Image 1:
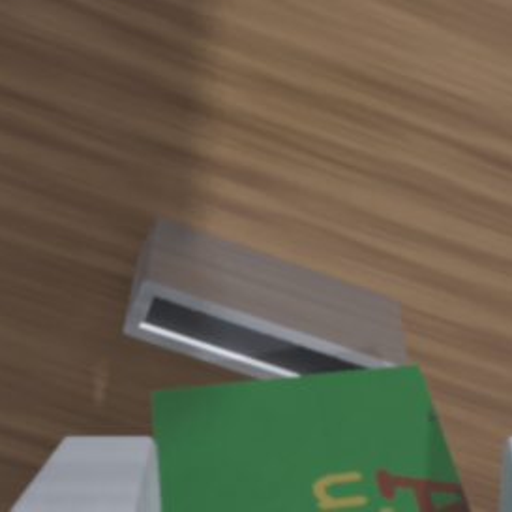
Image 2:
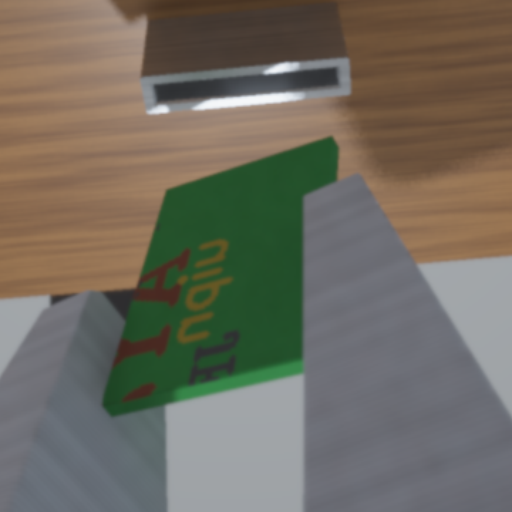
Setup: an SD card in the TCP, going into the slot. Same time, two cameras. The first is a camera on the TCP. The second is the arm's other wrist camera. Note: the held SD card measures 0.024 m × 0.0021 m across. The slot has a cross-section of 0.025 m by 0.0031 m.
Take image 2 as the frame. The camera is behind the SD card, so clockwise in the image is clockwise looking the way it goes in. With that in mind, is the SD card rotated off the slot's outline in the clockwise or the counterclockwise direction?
It's rotated off in the counterclockwise direction.
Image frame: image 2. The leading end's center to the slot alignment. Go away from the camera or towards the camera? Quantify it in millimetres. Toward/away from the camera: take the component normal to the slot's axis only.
4 mm towards
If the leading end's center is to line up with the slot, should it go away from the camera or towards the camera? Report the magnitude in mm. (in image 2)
4 mm towards
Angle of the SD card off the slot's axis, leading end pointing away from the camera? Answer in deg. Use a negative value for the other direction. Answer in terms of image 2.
2
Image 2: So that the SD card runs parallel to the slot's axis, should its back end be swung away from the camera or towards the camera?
away
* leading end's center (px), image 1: [286, 385]
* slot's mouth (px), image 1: [268, 351]
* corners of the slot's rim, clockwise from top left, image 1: [153, 298], [390, 378], [378, 403], [142, 324]
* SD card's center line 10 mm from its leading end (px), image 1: [303, 463]
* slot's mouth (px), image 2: [246, 86]
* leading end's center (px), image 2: [250, 168]
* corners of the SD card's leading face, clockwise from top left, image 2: [166, 188], [332, 134], [339, 146], [174, 199]
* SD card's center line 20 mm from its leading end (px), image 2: [226, 291]
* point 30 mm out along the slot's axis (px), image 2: [253, 259]
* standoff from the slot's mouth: 12 mm
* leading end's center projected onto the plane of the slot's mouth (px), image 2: [247, 110]
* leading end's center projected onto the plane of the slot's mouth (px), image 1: [285, 318]
